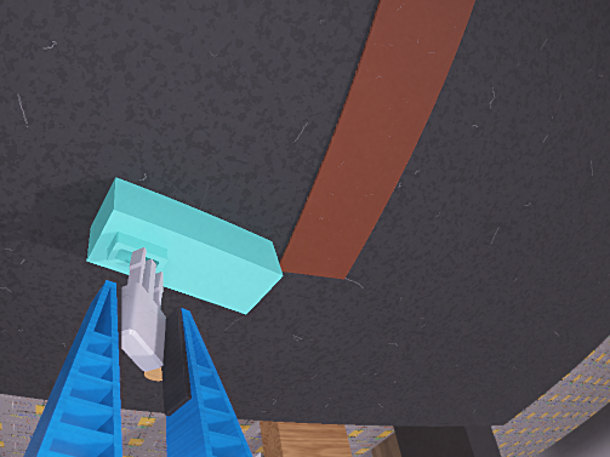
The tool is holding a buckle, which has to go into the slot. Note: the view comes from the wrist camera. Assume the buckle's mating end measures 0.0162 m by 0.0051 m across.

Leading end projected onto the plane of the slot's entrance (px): x=147, y=250
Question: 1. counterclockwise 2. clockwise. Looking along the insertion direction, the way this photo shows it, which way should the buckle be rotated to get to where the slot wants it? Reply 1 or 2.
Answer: 1
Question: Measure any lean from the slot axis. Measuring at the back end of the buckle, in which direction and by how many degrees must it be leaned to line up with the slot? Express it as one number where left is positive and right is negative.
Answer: -5.2°
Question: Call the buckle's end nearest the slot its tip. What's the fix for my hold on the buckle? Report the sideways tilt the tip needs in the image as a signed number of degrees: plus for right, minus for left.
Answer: -5.2°
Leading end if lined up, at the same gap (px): x=137, y=272
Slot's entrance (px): x=137, y=260
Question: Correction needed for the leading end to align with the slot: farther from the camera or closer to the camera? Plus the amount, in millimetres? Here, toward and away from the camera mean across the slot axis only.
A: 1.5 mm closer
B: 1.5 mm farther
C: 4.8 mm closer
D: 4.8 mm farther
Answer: D
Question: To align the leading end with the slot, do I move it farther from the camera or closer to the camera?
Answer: Farther
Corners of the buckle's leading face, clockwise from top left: x=132, y=251, x=144, y=246, x=163, y=274, x=151, y=278
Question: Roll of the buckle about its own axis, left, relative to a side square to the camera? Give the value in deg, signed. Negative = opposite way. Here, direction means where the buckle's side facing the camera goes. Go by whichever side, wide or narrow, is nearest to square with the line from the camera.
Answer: 34.3
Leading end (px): x=148, y=263
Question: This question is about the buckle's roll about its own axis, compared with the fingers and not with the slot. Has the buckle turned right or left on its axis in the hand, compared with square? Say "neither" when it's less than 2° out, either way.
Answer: Right
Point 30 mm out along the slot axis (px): x=137, y=319
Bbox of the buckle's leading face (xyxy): [132, 246, 163, 278]
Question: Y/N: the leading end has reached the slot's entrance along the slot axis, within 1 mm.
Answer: No
